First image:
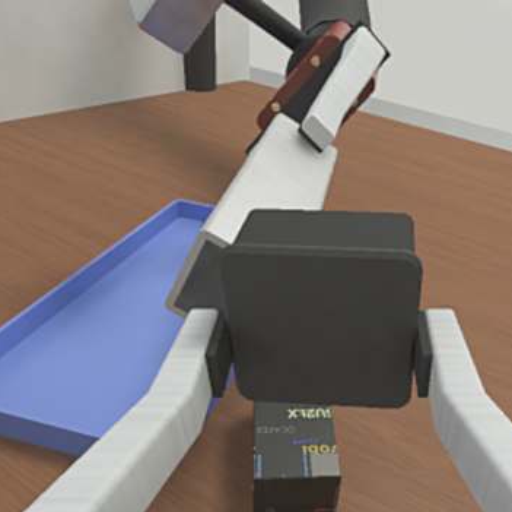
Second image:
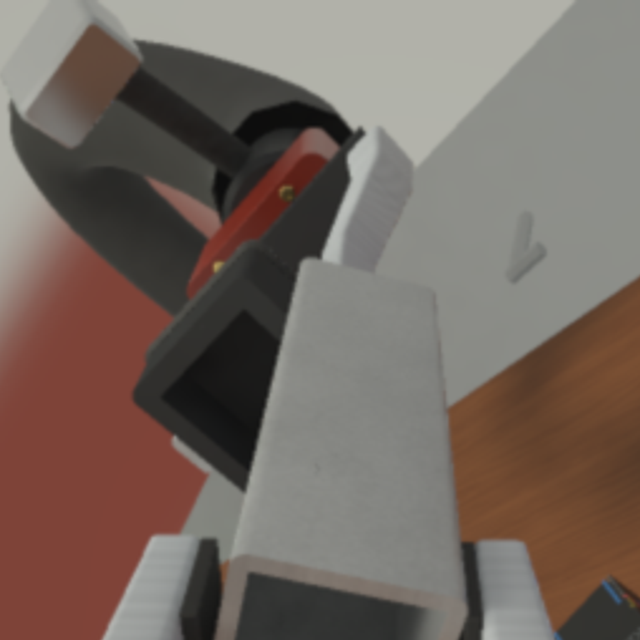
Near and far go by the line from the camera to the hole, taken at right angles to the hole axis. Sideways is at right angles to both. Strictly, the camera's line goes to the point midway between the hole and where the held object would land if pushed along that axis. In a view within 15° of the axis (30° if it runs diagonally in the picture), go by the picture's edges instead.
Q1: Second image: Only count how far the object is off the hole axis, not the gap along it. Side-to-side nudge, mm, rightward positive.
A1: -20.9 mm

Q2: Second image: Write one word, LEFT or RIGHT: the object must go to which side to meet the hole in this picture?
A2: LEFT

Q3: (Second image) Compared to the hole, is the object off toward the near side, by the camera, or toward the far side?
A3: Toward the near side, 20.8 mm.

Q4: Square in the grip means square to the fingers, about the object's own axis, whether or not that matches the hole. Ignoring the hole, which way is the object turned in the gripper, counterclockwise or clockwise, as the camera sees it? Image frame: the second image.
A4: It's turned clockwise in the gripper.

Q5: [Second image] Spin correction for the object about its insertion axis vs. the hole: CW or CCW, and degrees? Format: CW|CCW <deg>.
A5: CW 32

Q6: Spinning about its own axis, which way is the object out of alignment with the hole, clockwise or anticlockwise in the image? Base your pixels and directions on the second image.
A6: It's out anticlockwise.

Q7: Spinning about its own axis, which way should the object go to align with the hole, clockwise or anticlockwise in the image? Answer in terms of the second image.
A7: It should go clockwise.
